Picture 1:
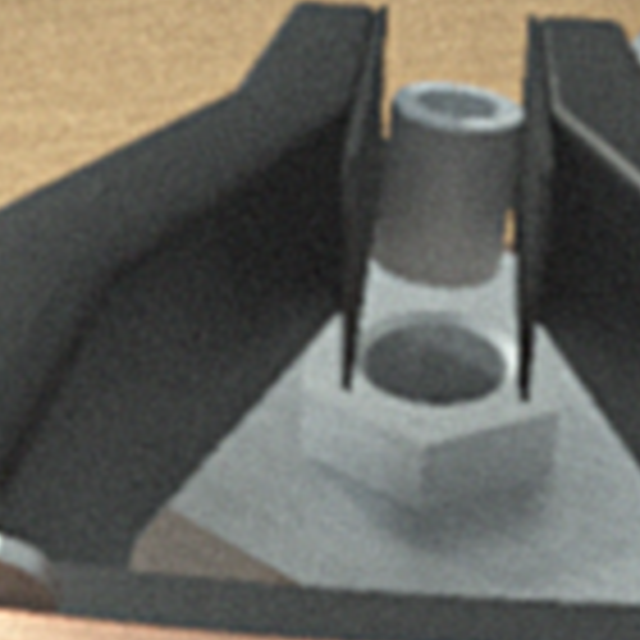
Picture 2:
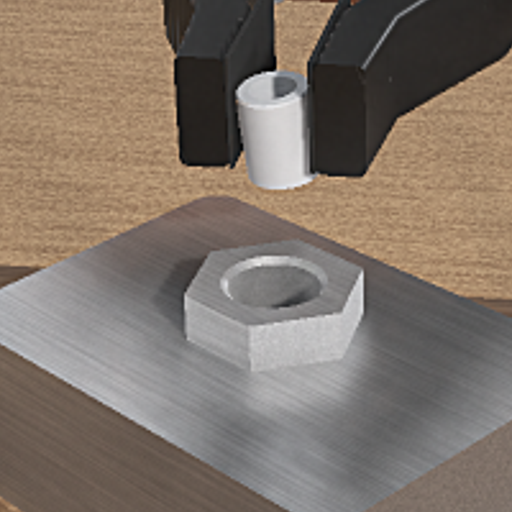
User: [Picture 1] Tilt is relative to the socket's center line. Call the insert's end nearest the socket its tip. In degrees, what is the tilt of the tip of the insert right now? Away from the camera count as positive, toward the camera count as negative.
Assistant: -6°
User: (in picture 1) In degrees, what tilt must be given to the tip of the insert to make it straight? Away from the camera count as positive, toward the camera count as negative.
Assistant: +6°
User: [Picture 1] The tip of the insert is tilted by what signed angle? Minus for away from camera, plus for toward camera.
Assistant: +6°
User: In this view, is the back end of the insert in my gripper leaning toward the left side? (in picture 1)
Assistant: No
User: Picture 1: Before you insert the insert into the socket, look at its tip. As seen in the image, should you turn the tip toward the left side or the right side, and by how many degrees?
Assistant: The right side, 5 degrees
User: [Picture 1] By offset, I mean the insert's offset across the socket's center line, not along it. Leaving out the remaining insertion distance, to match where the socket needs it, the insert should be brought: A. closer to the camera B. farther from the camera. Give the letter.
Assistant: B
